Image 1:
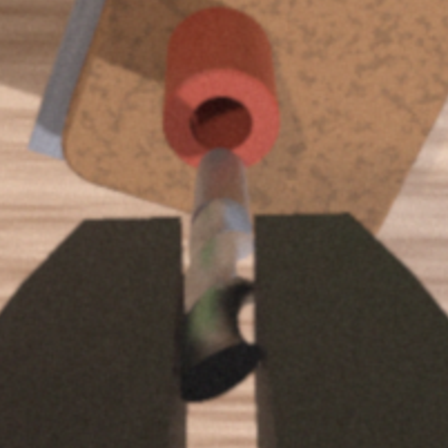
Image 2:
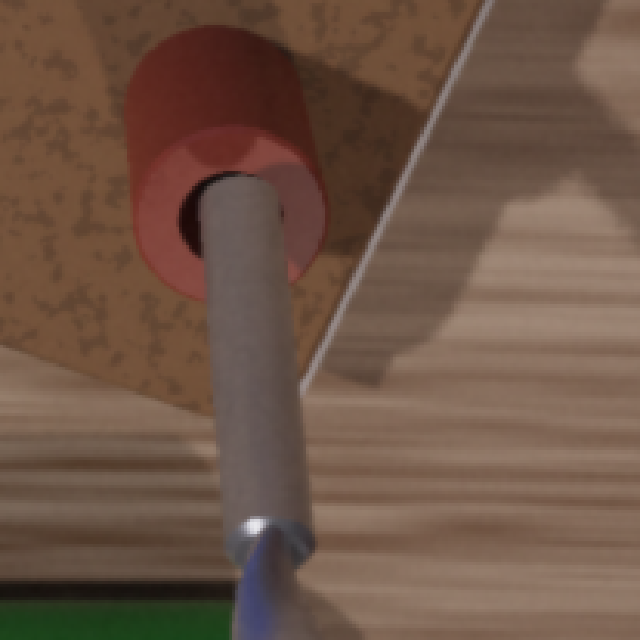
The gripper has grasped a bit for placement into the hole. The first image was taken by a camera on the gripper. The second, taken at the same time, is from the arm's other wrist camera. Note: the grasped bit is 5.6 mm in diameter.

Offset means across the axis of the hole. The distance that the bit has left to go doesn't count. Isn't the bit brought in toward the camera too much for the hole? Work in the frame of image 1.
No
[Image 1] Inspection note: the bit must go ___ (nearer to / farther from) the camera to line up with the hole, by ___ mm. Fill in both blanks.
Nearer to, 4 mm
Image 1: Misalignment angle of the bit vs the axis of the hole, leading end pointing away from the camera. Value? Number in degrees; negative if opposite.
20.1
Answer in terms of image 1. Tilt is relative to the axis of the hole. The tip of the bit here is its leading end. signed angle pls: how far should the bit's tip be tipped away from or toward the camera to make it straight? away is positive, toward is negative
-20.1°
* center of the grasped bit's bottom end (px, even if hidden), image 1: x=221, y=171
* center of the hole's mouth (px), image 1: x=221, y=124
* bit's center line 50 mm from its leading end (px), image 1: x=220, y=289
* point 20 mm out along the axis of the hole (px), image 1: x=223, y=213
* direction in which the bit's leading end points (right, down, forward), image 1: [-0.03, -0.13, 0.99]
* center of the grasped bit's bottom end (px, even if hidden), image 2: x=239, y=199
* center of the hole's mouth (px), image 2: x=231, y=219
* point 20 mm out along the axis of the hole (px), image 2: x=251, y=352
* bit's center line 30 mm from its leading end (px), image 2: x=270, y=548
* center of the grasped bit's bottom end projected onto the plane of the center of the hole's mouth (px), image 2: x=234, y=171
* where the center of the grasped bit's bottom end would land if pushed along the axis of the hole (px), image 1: x=220, y=151
